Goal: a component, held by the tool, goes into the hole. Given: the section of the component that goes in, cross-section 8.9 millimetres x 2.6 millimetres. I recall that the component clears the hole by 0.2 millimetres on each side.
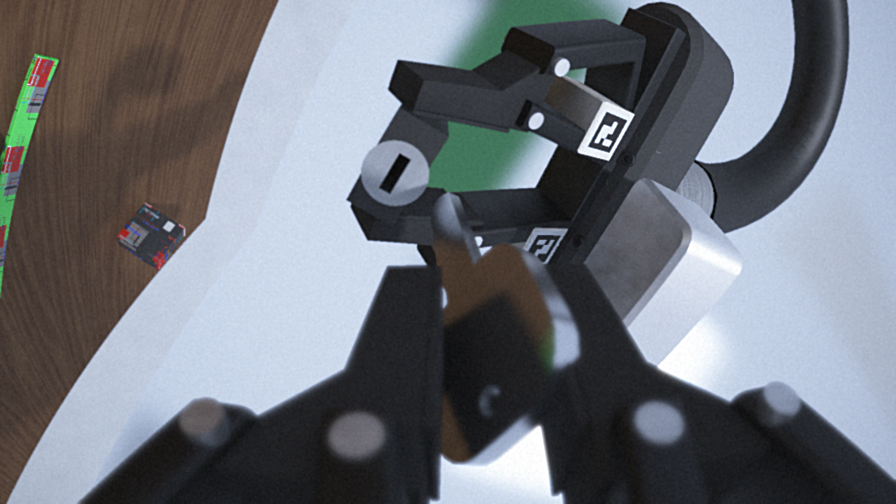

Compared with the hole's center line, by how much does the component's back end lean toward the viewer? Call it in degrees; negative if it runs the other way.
-6
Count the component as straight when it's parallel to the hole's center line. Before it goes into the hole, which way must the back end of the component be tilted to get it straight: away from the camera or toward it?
The back end must be tilted 6° toward the camera.
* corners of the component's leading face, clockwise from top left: [438, 197], [448, 202], [442, 211], [432, 207]
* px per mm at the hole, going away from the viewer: 4.4
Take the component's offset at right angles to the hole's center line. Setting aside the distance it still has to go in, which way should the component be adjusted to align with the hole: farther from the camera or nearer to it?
Nearer
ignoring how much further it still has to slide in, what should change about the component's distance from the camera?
make it closer
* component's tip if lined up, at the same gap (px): [393, 178]
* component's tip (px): [440, 204]
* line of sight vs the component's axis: 30°
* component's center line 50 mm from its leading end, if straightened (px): [439, 371]
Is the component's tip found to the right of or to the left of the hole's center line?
right
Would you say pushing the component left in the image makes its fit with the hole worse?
No
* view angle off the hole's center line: 18°
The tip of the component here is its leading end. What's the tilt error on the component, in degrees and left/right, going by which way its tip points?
10° left
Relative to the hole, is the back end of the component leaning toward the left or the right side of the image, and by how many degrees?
Toward the right side, 10 degrees
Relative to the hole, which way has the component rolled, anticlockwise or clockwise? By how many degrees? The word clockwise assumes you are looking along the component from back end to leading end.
anticlockwise, 3°
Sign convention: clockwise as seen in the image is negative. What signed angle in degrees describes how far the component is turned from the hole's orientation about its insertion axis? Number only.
3
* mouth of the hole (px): [394, 173]
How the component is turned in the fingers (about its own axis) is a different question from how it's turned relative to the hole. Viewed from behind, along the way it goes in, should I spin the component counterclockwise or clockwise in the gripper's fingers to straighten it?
counterclockwise
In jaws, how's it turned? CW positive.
+31°
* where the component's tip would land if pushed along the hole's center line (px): [440, 199]
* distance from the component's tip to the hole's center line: 12 mm
